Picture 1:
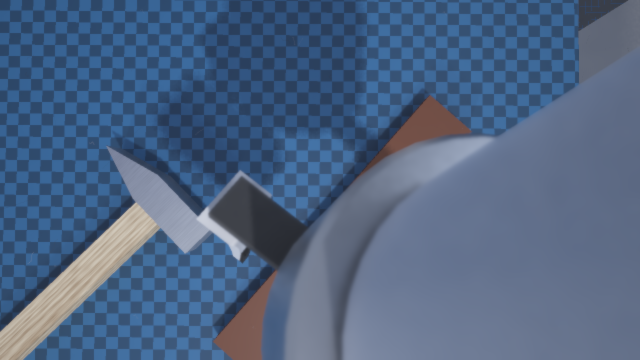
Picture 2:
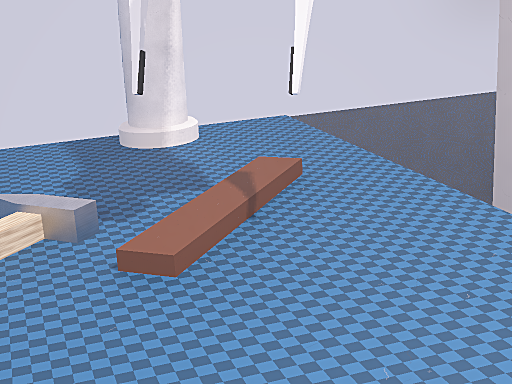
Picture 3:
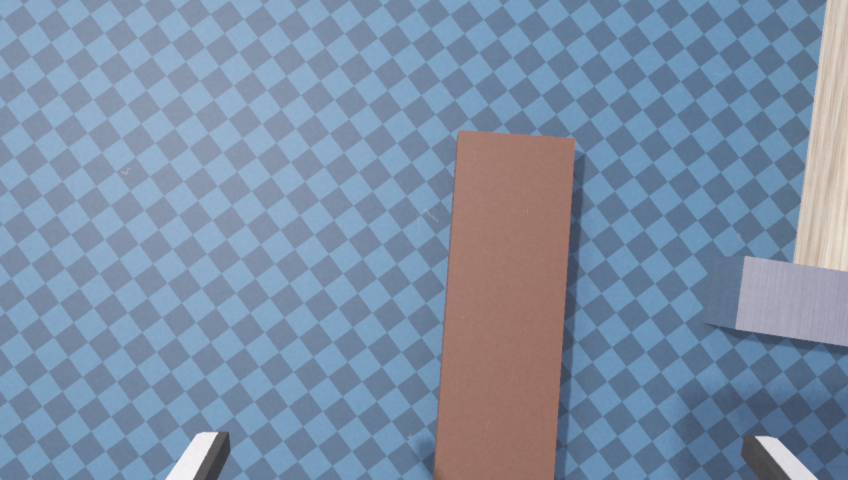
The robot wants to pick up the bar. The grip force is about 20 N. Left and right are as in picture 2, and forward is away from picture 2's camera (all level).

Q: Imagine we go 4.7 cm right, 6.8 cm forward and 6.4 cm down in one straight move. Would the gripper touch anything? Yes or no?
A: No
